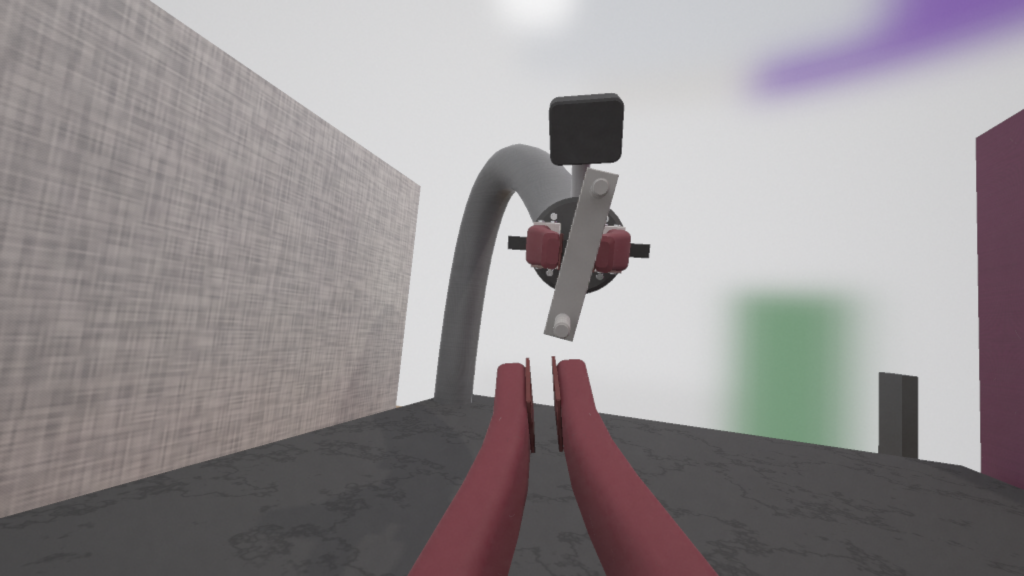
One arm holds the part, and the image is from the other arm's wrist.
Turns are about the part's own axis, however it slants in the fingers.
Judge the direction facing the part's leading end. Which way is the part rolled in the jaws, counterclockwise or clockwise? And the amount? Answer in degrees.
10° clockwise

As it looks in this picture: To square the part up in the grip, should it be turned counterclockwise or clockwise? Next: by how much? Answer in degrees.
10° counterclockwise
